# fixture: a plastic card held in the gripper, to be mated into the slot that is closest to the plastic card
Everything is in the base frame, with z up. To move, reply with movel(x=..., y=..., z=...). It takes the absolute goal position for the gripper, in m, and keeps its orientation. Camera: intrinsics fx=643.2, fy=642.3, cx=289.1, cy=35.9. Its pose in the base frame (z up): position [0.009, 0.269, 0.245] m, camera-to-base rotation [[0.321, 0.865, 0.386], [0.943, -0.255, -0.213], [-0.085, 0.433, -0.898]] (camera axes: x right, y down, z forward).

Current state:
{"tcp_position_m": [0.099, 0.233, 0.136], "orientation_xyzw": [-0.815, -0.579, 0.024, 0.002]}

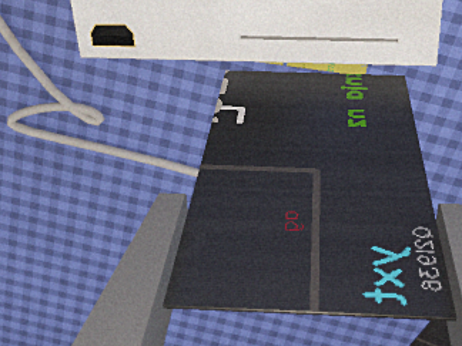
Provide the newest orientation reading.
[-0.815, -0.579, 0.024, 0.002]

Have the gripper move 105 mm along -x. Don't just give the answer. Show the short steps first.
Now at [0.099, 0.233, 0.136]
Move by [-0.105, 0.000, 0.000]
x: 0.099 - 0.105 = -0.006
y: 0.233 + 0.000 = 0.233
z: 0.136 + 0.000 = 0.136
So: movel(x=-0.006, y=0.233, z=0.136)

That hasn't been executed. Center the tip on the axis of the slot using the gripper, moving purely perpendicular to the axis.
movel(x=0.101, y=0.232, z=0.136)
